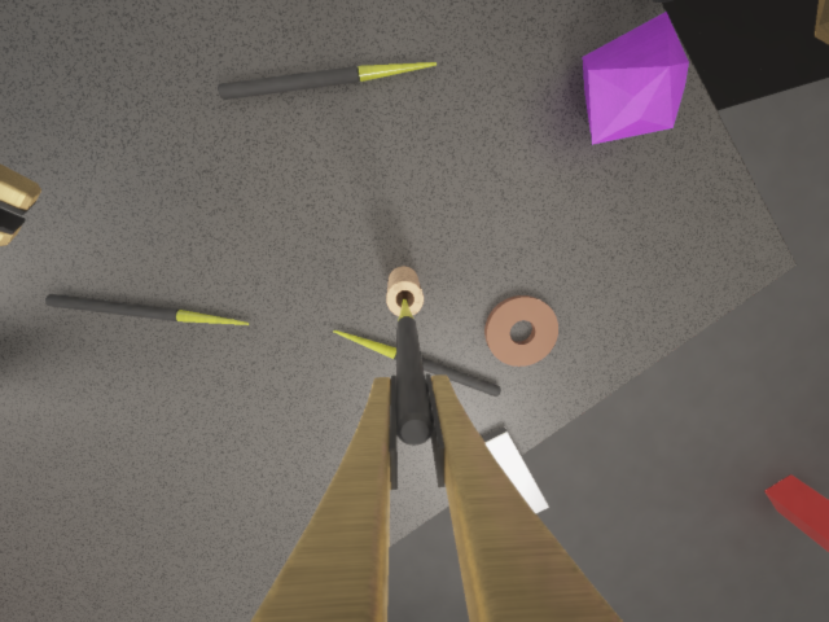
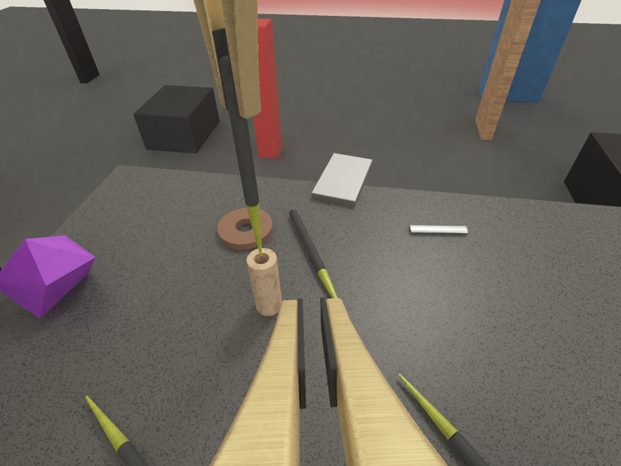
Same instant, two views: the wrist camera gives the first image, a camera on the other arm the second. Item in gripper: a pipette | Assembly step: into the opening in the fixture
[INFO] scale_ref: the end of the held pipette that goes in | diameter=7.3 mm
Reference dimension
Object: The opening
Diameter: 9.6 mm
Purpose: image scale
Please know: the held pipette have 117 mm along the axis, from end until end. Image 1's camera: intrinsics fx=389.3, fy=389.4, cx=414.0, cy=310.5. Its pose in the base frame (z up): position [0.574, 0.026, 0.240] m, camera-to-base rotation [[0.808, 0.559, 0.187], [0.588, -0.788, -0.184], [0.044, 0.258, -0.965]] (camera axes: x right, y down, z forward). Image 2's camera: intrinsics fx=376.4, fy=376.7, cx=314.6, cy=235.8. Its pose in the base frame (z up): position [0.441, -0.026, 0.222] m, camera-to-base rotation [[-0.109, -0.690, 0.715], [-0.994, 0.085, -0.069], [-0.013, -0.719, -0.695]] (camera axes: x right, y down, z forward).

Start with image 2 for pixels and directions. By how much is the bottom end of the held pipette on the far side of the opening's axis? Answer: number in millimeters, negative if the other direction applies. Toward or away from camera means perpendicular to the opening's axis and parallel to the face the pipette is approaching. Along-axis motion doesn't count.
-0.3
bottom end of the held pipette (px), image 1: [404, 300]
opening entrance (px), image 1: [405, 299]
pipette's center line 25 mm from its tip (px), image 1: [405, 313]
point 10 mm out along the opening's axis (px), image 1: [405, 304]
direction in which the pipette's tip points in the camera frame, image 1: [-0.04, -0.26, 0.97]
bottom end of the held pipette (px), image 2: [261, 255]
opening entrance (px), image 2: [261, 258]
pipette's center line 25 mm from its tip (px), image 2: [256, 225]
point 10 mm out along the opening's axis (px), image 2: [259, 247]
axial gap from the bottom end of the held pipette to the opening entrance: 3.1 mm
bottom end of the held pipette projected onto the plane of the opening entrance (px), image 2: [261, 258]
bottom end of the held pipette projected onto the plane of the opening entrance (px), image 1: [404, 299]
